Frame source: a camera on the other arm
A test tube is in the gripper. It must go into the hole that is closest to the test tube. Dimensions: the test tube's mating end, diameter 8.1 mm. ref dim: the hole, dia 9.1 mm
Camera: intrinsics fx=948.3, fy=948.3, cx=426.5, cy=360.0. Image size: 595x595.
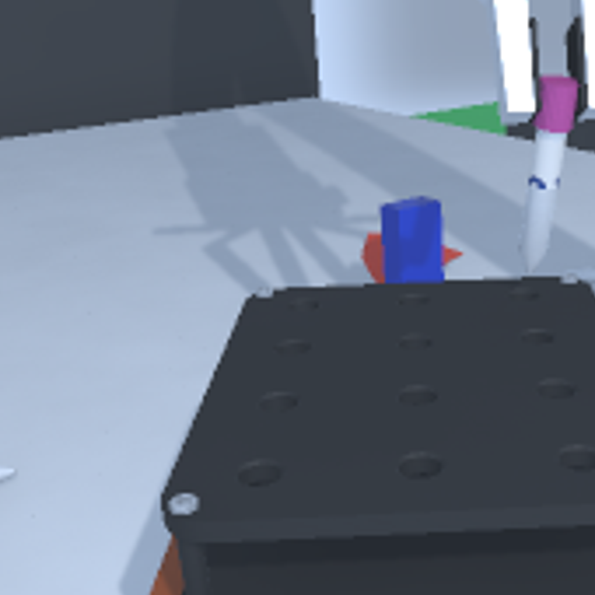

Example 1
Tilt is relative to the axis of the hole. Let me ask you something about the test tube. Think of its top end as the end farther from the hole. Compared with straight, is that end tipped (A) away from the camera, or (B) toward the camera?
B
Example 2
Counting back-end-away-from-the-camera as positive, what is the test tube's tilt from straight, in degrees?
-8 degrees
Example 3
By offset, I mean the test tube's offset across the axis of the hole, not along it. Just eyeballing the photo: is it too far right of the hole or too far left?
It's too far right.
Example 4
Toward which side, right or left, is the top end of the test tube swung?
right
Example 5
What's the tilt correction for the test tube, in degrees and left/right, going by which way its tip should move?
8° right
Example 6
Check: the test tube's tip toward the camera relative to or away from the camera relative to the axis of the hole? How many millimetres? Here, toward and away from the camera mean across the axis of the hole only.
Unclear from this view: probably between 4.0 mm toward and 9.0 mm away. I'd look again from closer, or from another side.
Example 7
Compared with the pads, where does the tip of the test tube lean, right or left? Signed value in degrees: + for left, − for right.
6
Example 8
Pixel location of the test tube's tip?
[528, 272]
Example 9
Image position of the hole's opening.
[522, 294]
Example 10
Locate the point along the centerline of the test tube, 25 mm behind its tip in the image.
[541, 193]
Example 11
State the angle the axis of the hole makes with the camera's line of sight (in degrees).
70
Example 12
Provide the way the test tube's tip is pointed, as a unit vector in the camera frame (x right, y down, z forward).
[-0.09, 0.84, 0.54]
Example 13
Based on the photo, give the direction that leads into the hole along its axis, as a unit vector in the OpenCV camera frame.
[0.04, 0.91, 0.40]
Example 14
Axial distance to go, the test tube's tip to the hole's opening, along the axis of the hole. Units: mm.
6.9 mm
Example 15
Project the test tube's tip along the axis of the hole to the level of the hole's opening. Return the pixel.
[528, 294]
